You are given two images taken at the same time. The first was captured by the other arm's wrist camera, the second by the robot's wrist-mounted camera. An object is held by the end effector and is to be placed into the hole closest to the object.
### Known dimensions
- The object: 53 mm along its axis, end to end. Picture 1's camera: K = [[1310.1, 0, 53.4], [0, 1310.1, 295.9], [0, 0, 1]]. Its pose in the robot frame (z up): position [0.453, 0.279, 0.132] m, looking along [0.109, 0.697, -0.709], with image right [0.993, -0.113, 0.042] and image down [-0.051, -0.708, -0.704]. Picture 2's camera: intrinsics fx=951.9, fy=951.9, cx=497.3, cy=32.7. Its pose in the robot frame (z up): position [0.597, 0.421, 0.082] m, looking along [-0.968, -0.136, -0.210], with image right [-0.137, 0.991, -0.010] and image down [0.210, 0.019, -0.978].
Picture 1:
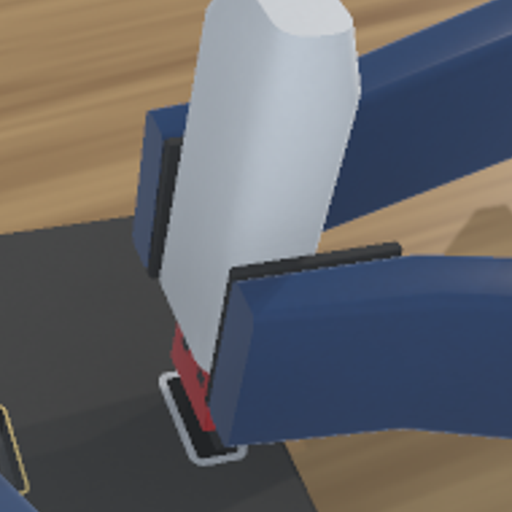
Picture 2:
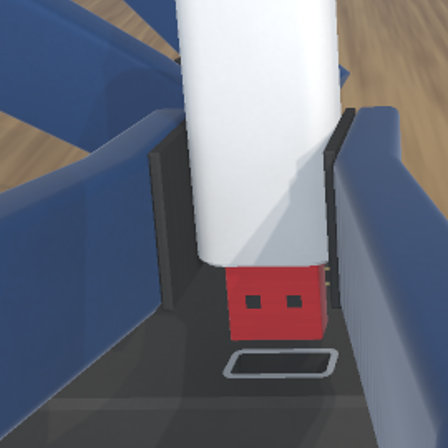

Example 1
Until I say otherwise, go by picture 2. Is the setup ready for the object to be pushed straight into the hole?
Yes. It's lined up and straight, so slide it straight in.
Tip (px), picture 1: x=204, y=390
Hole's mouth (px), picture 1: x=201, y=414
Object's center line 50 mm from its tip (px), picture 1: x=287, y=21
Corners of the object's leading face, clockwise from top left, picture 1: x=169, y=356, x=205, y=350, x=240, y=426, x=203, y=433
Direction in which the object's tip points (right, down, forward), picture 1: [-0.07, 0.71, 0.70]
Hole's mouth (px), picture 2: x=281, y=363
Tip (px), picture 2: x=280, y=331
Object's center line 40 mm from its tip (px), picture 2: x=260, y=40
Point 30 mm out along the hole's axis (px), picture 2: x=268, y=149
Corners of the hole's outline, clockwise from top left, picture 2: x=239, y=353, x=332, y=352, x=325, y=373, x=229, y=374
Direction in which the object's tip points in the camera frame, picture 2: [0.01, 0.97, 0.24]
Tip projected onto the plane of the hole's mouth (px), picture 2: x=282, y=362
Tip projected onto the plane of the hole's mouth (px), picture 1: x=199, y=415
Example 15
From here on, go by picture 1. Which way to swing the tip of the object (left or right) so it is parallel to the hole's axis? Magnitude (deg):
Right, 1°
